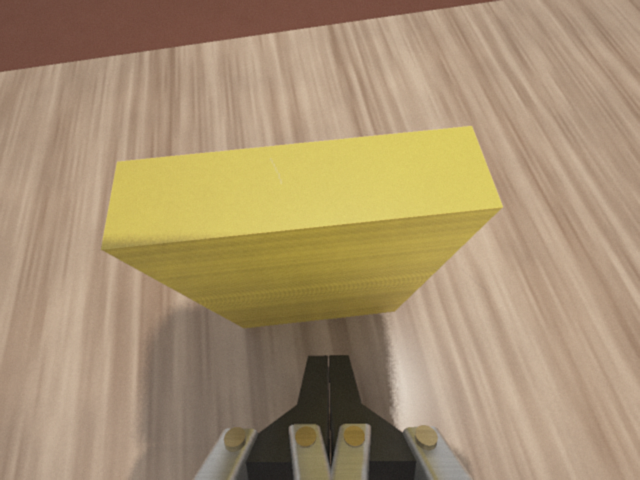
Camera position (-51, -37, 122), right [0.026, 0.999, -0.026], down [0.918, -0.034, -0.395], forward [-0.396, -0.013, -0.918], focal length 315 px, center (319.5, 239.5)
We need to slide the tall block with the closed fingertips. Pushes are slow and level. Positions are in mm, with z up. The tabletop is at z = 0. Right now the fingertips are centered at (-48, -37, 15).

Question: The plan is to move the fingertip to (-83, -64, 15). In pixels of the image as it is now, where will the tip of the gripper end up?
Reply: (248, 278)

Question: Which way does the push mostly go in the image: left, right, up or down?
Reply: up

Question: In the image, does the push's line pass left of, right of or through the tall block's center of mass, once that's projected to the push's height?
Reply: Left of it

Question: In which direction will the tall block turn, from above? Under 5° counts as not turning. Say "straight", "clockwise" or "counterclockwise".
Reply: clockwise
